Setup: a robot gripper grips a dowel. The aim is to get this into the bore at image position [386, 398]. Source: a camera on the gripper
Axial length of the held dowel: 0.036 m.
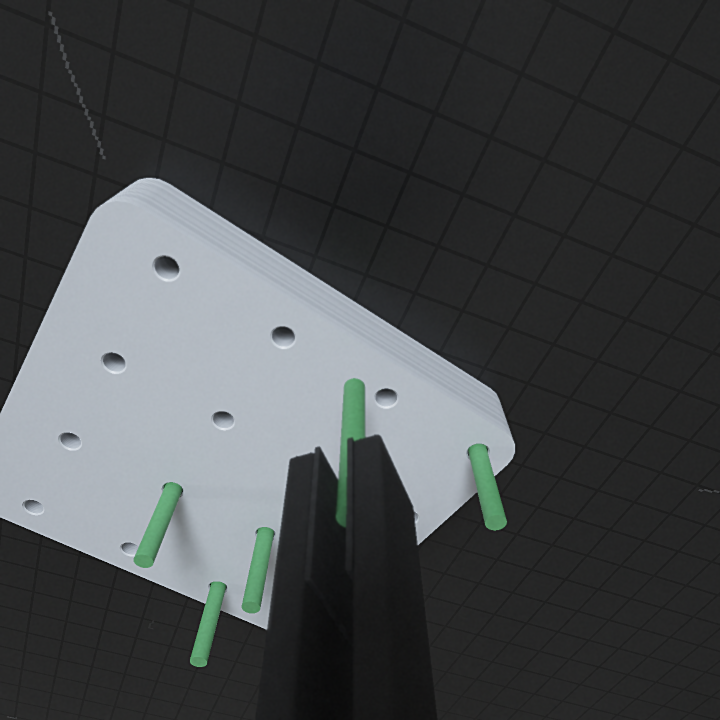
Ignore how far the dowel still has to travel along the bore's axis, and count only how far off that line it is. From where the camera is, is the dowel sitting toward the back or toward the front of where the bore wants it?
front
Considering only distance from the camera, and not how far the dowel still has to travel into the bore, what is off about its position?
It is too close to the camera
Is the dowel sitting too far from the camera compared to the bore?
No
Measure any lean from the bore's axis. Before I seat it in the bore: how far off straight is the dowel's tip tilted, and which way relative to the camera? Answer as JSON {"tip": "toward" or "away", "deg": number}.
{"tip": "away", "deg": 4}
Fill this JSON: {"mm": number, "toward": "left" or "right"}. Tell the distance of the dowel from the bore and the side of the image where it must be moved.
{"mm": 6.6, "toward": "right"}
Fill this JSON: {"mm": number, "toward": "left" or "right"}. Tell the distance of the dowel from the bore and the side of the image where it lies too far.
{"mm": 6.6, "toward": "left"}
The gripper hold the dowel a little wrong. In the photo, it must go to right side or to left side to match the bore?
Right side
